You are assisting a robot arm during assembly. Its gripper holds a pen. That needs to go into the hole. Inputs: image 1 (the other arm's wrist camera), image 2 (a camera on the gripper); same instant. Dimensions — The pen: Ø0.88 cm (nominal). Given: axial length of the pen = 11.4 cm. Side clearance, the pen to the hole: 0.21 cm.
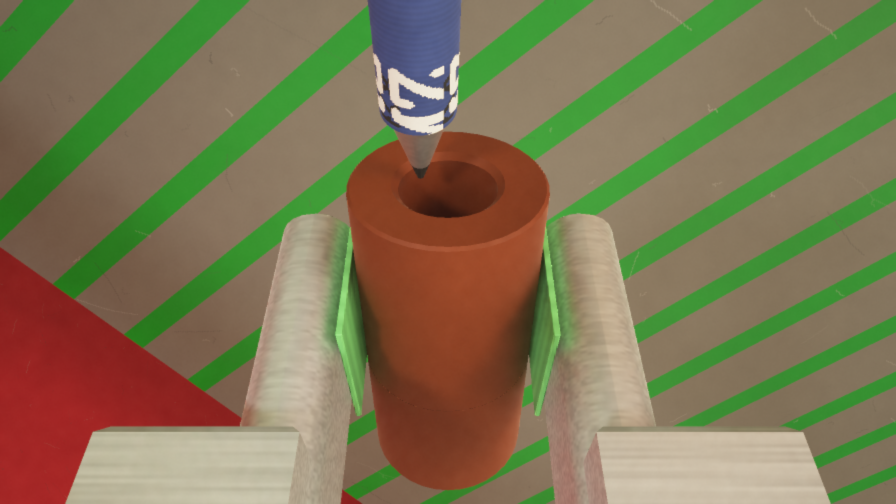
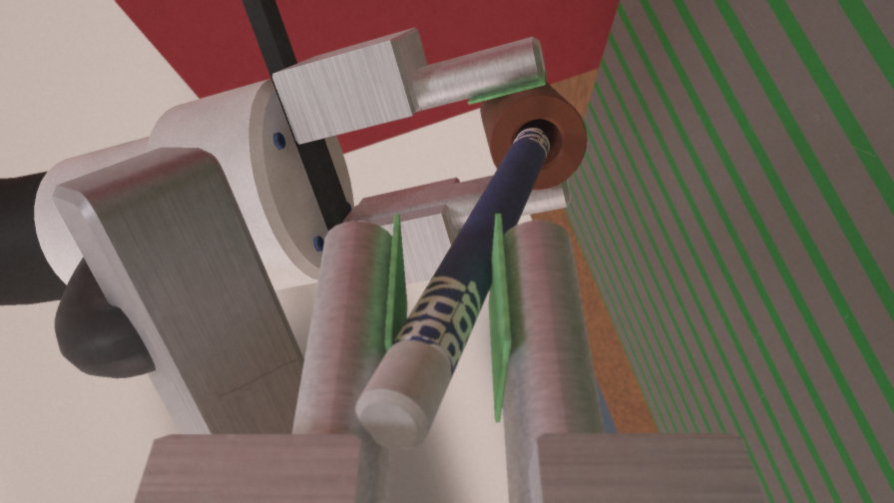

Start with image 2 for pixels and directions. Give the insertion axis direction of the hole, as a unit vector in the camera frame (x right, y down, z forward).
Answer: [0.00, -0.39, 0.92]

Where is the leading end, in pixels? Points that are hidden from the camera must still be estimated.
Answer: (539, 130)

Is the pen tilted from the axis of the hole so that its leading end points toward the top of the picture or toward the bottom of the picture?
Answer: up

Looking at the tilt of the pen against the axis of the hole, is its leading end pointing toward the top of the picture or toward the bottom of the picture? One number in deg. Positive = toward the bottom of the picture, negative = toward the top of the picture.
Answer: -5.3

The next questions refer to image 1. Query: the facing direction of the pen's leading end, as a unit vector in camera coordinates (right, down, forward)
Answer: [-0.02, 0.53, 0.85]

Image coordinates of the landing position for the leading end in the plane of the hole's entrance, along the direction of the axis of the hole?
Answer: (420, 177)

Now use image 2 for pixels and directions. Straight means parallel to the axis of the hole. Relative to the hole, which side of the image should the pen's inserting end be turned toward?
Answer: Left

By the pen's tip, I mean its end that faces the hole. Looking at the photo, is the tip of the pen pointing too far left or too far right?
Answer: It's pointing too far right.

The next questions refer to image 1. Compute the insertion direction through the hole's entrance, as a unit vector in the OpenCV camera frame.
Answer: [0.00, 0.75, 0.66]

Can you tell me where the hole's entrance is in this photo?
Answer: (447, 182)

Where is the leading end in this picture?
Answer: (420, 176)

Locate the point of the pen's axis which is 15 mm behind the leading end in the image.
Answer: (417, 89)

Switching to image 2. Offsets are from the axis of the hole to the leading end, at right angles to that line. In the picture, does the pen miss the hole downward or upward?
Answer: It misses upward in the picture.

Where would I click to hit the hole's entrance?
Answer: (538, 143)

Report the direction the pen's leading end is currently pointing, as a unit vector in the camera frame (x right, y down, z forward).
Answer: [0.27, -0.46, 0.85]

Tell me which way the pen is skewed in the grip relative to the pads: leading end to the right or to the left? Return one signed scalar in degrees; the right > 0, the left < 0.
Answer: 15.9

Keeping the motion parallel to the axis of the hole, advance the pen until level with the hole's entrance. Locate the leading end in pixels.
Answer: (539, 130)

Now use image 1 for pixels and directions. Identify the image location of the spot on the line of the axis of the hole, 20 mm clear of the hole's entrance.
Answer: (447, 29)

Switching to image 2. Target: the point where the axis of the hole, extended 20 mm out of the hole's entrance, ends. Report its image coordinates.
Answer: (549, 162)

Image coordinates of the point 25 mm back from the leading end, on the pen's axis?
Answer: (523, 161)

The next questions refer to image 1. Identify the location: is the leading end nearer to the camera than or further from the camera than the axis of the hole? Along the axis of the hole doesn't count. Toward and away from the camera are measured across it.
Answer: further
